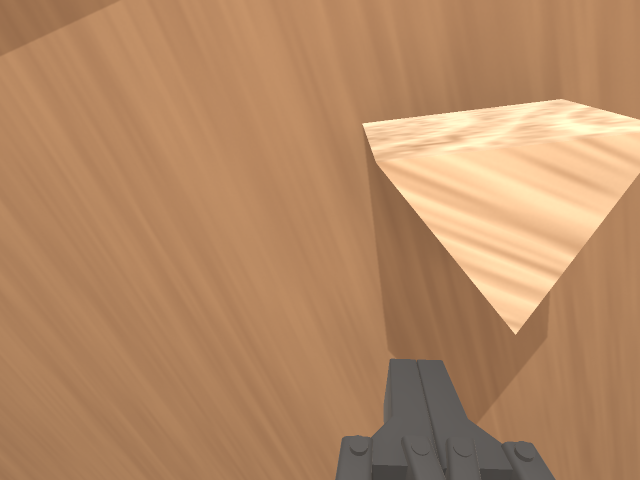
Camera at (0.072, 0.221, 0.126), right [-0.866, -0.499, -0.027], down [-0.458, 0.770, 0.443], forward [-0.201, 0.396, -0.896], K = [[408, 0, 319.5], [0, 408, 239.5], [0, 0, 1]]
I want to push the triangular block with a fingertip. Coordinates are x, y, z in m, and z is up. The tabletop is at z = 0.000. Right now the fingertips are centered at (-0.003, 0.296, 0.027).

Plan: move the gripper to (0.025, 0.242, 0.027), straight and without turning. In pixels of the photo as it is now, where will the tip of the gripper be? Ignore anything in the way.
(447, 212)

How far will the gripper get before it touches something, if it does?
About 0.033 m
